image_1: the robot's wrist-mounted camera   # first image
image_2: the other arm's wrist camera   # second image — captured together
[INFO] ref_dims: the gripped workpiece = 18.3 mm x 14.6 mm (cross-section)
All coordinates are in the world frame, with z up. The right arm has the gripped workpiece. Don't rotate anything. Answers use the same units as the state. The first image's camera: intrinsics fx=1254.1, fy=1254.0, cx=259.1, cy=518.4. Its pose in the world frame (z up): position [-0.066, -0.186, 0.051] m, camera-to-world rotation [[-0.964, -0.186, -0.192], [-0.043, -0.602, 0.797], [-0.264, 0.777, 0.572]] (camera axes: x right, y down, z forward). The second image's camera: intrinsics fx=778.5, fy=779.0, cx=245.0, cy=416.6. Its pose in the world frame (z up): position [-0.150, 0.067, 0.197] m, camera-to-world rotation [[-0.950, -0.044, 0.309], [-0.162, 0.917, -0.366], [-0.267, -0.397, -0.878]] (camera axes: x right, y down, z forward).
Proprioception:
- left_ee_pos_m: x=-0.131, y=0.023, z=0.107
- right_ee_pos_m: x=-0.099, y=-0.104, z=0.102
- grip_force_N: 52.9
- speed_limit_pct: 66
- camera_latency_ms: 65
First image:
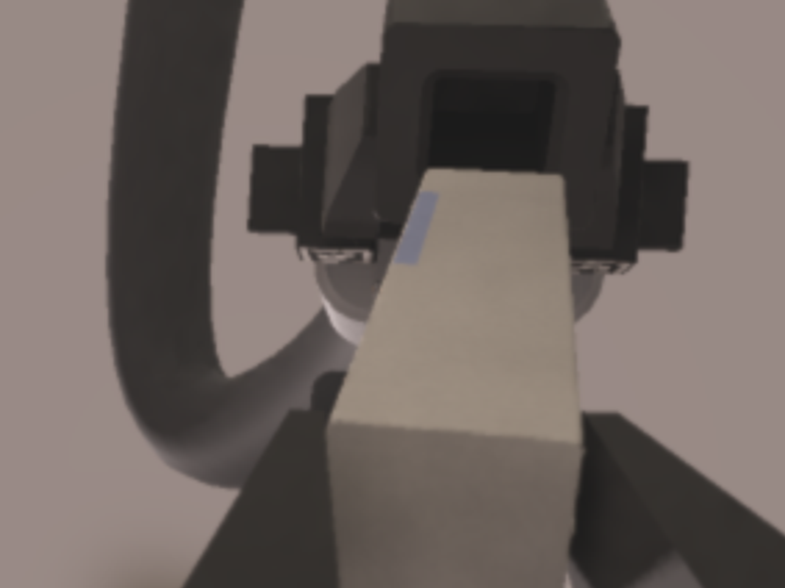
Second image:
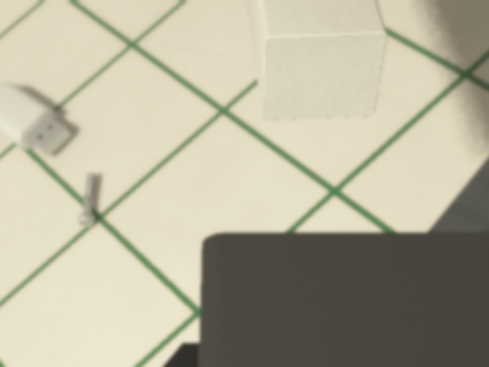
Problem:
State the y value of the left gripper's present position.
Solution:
0.023 m
